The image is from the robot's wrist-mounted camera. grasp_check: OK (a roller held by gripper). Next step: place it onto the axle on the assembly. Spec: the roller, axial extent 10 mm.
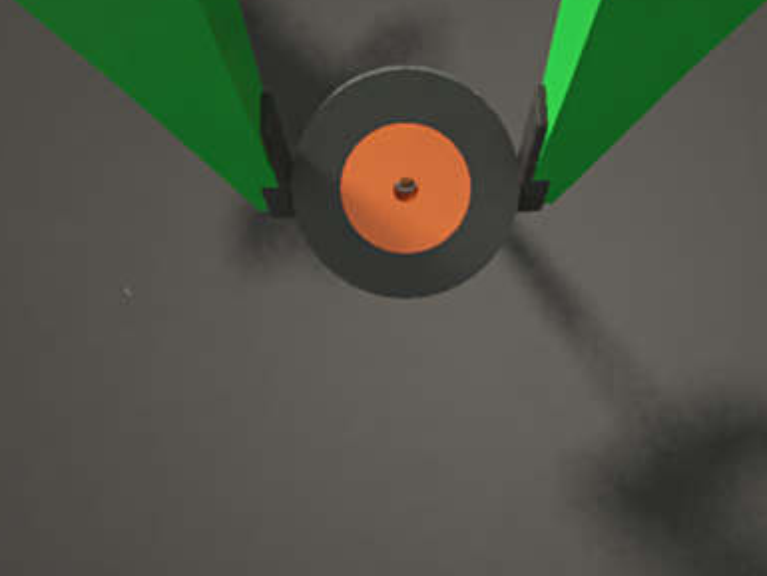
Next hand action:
It's lined up and straight, so push it straight on.
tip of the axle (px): (405, 178)
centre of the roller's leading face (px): (405, 180)
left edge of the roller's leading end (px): (297, 180)
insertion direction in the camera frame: [-0.01, -0.40, 0.92]
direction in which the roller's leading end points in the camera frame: [-0.01, -0.40, 0.92]
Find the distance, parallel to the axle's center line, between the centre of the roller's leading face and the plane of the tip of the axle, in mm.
Unclear when looking along the axis: roughly 0 to 4 mm. A side view would help.
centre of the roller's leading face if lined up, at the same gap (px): (405, 179)
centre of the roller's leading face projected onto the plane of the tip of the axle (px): (405, 178)
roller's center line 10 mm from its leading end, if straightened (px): (405, 190)
